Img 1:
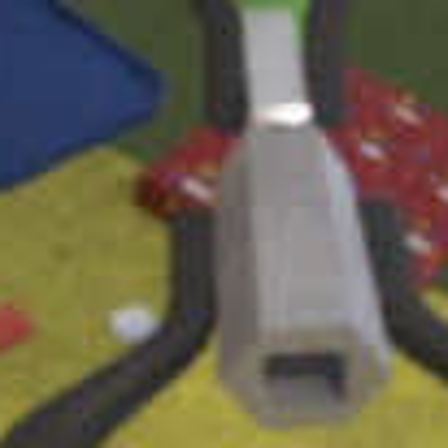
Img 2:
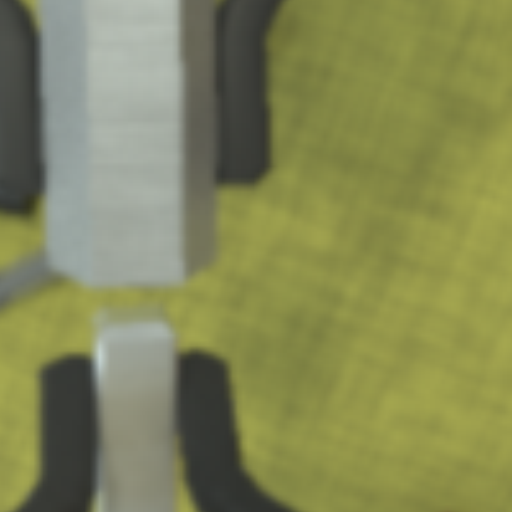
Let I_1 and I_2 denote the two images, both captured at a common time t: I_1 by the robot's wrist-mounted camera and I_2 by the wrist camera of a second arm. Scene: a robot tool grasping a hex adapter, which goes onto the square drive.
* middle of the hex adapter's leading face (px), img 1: (281, 174)
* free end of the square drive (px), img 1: (280, 138)
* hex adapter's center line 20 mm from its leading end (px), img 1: (291, 254)
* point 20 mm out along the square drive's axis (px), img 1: (289, 213)
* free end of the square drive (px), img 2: (133, 314)
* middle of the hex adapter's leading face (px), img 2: (133, 265)
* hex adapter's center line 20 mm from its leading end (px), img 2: (129, 102)
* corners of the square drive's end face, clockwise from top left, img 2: (99, 305), (163, 303), (169, 324), (102, 326)
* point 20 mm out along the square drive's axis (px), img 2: (130, 151)
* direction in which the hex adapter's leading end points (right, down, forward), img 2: [0.03, 0.99, 0.10]
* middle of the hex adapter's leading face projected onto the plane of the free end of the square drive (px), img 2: (133, 305)
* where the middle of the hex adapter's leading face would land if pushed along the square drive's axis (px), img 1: (279, 156)

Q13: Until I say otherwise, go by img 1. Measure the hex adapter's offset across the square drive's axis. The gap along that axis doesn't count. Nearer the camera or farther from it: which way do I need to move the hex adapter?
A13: Nearer the camera.

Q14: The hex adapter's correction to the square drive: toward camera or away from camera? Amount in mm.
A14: Toward camera, 3 mm.
